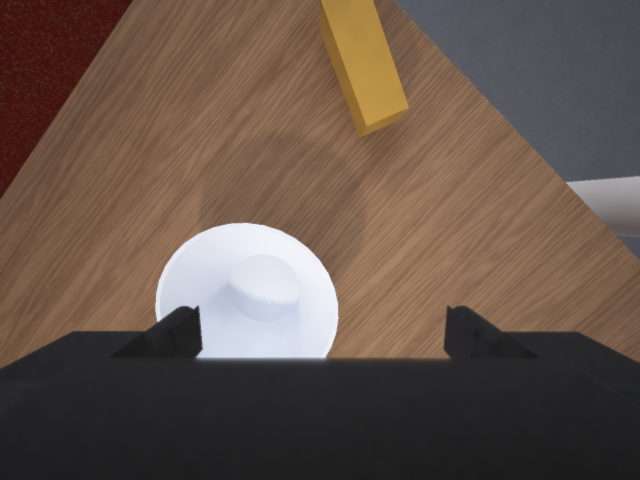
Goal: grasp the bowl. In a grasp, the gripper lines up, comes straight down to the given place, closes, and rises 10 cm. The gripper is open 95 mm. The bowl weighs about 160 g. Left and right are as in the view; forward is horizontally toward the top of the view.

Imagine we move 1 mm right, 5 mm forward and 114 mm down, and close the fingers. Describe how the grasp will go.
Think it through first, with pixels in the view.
Open fingertips: (268, 253) and (379, 253)
Their height above the table: 43 mm
Way in: clear.
The fingers overlap it by 19 mm from their tips.
Width at the pads: 20 mm
Once gripped, the pads press on it about 20° from head-on.
Weight: about 160 g
Center of mass: (258, 297), 67 mm horizontally from the middle of where it's gripped
That's more twist than the pads can resist.
Answer: It swings in the fingers, since they grip too far from its center of mass.

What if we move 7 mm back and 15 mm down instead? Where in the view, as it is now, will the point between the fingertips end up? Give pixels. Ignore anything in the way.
(322, 324)

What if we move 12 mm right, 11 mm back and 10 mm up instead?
(355, 370)

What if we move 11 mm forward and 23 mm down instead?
(322, 281)

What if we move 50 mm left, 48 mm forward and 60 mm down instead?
(240, 202)

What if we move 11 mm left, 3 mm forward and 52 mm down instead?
(303, 278)

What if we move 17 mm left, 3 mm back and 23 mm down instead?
(286, 309)

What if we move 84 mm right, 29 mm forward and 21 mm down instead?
(507, 246)

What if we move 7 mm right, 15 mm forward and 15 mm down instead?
(338, 279)
